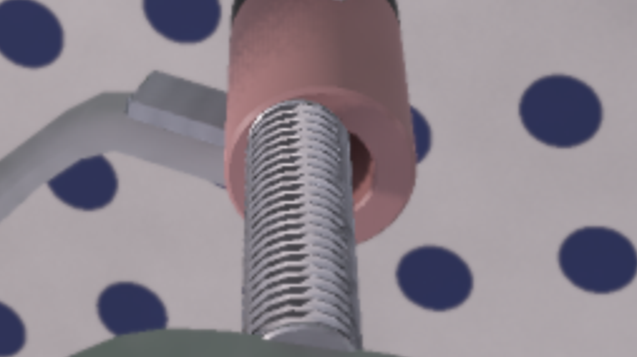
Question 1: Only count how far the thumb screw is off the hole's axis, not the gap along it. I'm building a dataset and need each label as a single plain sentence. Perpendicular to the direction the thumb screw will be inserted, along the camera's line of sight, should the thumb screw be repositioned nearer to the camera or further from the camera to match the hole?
It should be repositioned further from the camera.

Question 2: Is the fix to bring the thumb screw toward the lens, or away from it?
Away from the lens, 3.8 mm.

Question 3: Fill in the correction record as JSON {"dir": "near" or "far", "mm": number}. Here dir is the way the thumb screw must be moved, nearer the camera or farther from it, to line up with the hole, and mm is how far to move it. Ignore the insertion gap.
{"dir": "far", "mm": 3.8}

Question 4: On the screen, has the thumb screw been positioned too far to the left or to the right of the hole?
It has been positioned too far to the left.
